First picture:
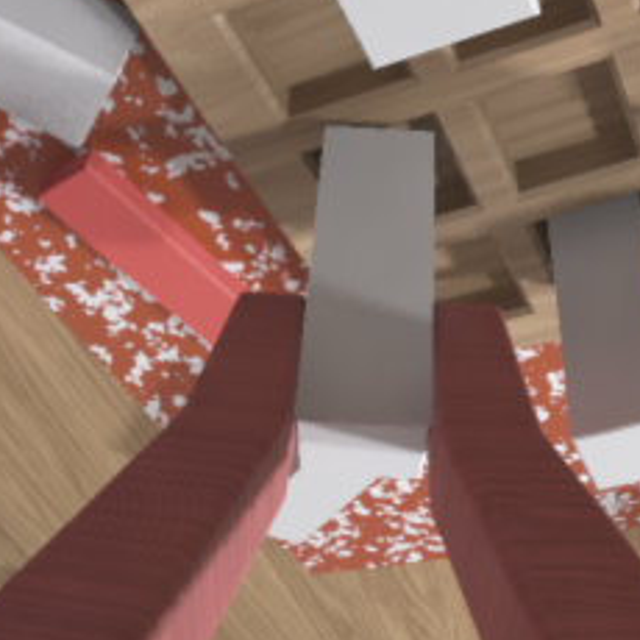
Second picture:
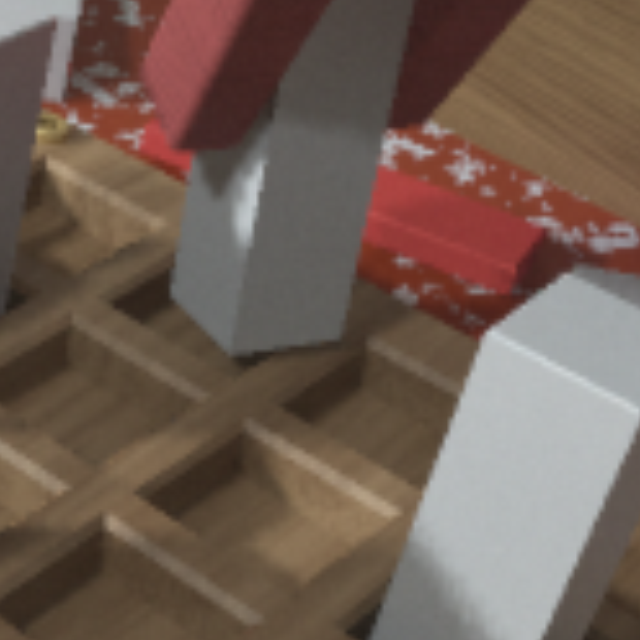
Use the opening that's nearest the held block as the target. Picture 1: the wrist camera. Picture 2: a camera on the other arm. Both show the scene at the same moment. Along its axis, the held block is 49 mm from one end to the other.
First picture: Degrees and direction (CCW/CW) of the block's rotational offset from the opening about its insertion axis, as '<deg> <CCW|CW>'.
26.5 CW
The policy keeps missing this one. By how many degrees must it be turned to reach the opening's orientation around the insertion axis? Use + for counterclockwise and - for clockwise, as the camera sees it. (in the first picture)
26.5°
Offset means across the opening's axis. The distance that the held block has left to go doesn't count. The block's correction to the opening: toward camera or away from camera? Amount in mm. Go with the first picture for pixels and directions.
Away from camera, 5 mm.
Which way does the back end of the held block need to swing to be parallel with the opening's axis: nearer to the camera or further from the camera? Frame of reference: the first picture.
Nearer
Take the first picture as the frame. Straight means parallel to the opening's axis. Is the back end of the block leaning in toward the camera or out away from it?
away
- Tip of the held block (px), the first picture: (377, 163)
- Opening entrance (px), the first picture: (394, 183)
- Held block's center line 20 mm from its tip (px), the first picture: (371, 266)
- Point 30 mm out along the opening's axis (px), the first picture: (387, 329)
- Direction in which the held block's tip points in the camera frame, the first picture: [0.05, -0.72, 0.69]
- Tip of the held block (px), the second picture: (253, 318)
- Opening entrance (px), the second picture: (214, 305)
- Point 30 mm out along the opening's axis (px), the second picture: (265, 114)
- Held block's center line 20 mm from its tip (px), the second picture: (278, 184)
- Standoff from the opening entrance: 1 mm
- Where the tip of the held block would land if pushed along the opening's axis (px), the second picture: (251, 325)
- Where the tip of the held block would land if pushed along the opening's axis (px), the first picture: (377, 159)
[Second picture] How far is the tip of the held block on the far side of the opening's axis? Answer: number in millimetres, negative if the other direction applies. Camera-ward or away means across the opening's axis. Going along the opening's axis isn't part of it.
-2
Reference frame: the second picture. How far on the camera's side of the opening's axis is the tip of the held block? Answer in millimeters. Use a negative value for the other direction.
2
